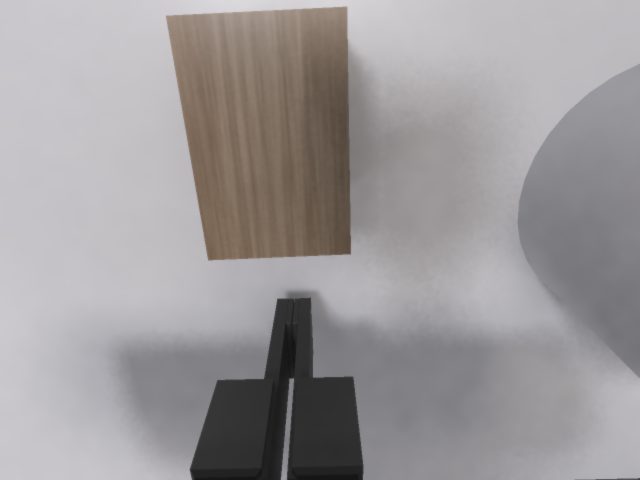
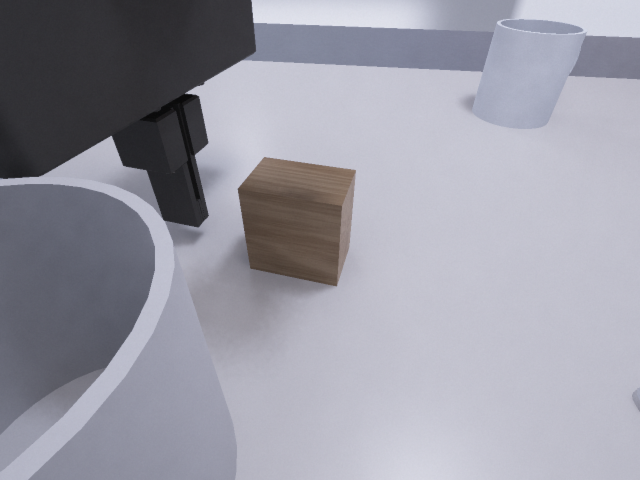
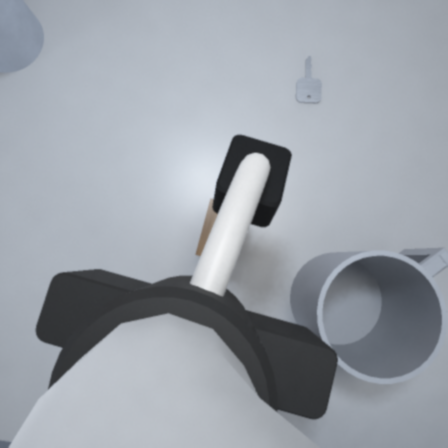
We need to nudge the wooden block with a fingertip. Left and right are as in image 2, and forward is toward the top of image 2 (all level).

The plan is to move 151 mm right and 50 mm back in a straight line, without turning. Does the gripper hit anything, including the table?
Yes.
